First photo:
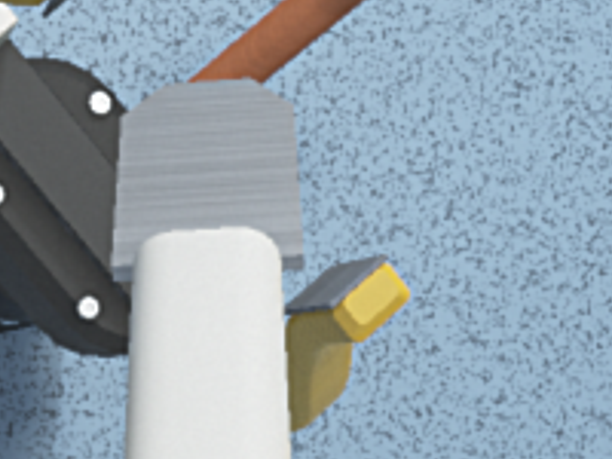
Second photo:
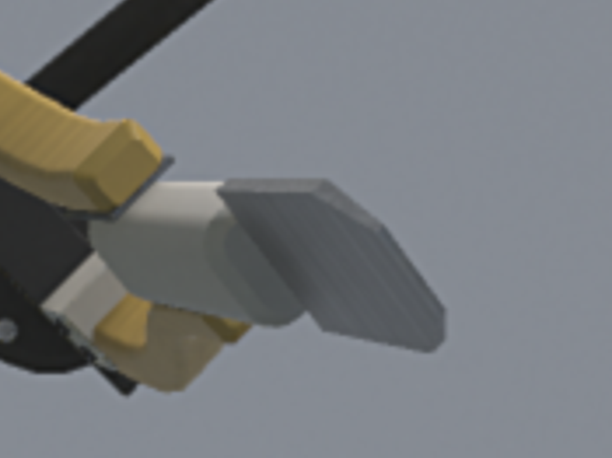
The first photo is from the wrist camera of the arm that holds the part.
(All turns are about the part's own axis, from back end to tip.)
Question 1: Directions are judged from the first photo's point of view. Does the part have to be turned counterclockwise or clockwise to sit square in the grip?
clockwise
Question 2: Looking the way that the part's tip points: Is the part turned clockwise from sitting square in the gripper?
no
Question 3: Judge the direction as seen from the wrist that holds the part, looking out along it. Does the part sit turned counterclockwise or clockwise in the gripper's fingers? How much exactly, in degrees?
counterclockwise, 4°
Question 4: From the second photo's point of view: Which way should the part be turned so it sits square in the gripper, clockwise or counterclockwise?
counterclockwise
